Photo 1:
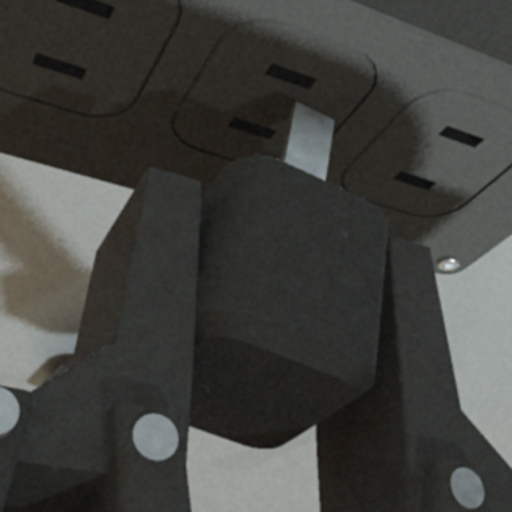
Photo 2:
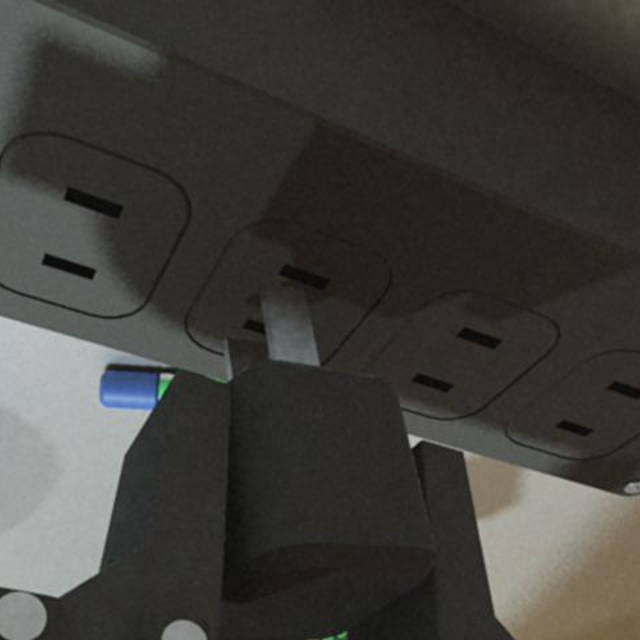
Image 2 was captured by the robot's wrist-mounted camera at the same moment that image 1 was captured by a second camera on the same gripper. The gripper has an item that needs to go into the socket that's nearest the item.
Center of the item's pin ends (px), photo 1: [292, 137]
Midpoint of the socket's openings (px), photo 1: [270, 103]
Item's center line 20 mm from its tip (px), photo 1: [272, 243]
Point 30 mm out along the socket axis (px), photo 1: [272, 277]
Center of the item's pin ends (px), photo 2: [261, 315]
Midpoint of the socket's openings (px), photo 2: [284, 304]
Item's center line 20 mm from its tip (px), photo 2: [282, 437]
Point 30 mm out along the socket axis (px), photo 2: [283, 481]
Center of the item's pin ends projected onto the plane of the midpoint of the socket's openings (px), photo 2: [262, 292]
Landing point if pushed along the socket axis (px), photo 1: [291, 115]

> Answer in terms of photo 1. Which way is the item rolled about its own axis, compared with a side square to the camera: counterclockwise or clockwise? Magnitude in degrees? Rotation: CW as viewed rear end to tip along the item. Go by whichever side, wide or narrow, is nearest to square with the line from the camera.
20.9° clockwise

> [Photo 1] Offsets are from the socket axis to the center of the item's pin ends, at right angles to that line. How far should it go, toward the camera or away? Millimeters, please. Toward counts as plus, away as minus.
+3 mm

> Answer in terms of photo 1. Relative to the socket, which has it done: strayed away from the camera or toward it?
away

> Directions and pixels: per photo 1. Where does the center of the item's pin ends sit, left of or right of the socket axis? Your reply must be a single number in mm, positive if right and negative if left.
3

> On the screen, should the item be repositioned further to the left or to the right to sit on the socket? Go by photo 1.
It should be repositioned further to the left.

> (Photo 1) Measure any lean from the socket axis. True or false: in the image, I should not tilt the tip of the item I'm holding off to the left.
False

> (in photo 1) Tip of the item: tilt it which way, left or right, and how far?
8.7° to the left

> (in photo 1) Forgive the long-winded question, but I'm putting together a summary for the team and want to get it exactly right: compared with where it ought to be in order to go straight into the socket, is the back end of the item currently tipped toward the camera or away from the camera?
Toward

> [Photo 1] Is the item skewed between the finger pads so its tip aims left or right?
Right
